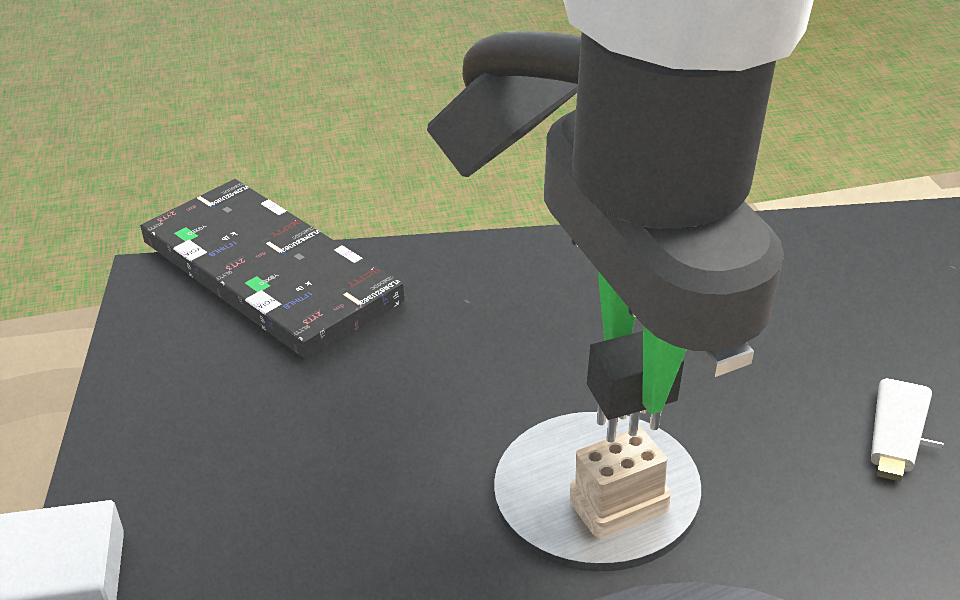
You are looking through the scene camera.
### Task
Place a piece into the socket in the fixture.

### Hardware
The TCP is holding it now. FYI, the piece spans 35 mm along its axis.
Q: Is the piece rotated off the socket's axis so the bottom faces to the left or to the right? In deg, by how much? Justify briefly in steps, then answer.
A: Bottom at (627,424)
30 mm back along its center line: (635,362)
If it were straight, that would be at (630,357)
The difference has a component of 5.3 px to the right
At about 3.13 px/mm, that's 5.3 / 3.13 = 1.7 mm
Its top leans asin(1.7 / 30) = 3° that way, so its bottom points to the left
Answer: 3° left
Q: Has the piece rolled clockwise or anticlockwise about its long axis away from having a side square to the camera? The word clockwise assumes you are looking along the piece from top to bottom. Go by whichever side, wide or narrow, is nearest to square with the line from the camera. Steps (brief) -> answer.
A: Across its bottom, its midline runs from (602,431) to (651,417)
Square to the camera, that would run from (600,420) to (654,428)
So it's rolled about 30° anticlockwise
Answer: Anticlockwise
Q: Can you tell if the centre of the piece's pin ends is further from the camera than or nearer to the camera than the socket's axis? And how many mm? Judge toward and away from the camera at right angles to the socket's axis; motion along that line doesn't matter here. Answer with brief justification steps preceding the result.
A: Bottom at (627,424), socket at (621,455)
Gap along the axis ≈ 13.7 mm
Pushed straight in, it lands at (626,453)
Its miss has a component of 2.4 px further from the camera
Scale that way ≈ 2.07 px/mm
Offset = 2.4 / 2.07 = 1.2 mm
Answer: 1.2 mm further
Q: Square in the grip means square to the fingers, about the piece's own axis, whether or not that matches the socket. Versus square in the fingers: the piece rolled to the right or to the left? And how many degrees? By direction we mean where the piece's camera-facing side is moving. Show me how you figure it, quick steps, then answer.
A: Across its bottom, its midline runs from (602,431) to (651,417)
Square in the fingers, that would run from (604,433) to (650,415)
So it's rolled about 6° to the left
Answer: 6° left
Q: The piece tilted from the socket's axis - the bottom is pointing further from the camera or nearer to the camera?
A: Further
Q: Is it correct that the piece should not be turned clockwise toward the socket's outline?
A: Yes
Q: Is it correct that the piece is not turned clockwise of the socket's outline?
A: No
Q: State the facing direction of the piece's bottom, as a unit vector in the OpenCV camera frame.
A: [-0.01, 0.73, 0.68]
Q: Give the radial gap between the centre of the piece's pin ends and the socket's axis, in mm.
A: 2.0
